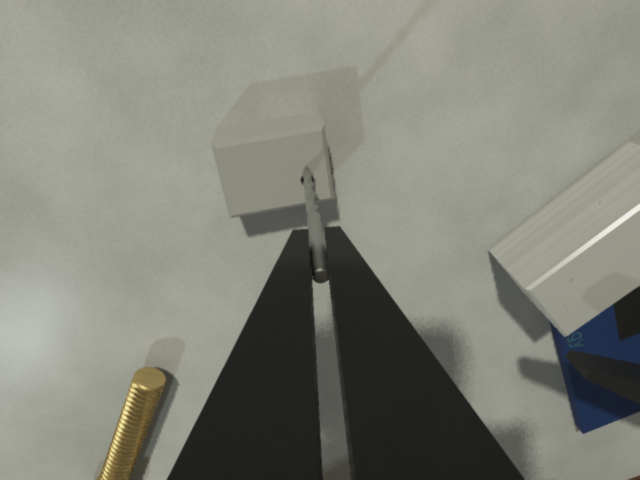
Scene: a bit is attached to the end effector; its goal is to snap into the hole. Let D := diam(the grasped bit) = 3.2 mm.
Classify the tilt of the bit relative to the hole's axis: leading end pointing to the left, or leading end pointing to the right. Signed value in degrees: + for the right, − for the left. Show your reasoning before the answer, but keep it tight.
Leading end at (307, 170)
50 mm back along its center line: (318, 253)
If it were straight, that would be at (333, 251)
The difference has a component of 15.4 px to the left
At about 5.05 px/mm, that's 15.4 / 5.05 = 3.0 mm
Its tail end leans asin(3.0 / 50) = 3° that way, so its leading end points to the right
So: 3
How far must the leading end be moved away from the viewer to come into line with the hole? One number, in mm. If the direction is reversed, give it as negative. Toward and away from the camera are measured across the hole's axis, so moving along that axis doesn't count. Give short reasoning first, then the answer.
Leading end at (307, 170), hole at (307, 180)
Gap along the axis ≈ 0.2 mm
Pushed straight in, it lands at (307, 170)
Its miss has a component of 9.0 px toward the viewer
Scale that way ≈ 3.25 px/mm
Offset = 9.0 / 3.25 = 2.8 mm
So: 2.8
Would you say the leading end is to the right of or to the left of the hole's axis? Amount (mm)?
0.9 mm right
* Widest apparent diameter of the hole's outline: 13 px
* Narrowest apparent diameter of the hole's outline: 13 px
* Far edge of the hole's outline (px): (309, 186)
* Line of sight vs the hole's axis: 20°
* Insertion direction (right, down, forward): [-0.13, -0.45, 0.89]
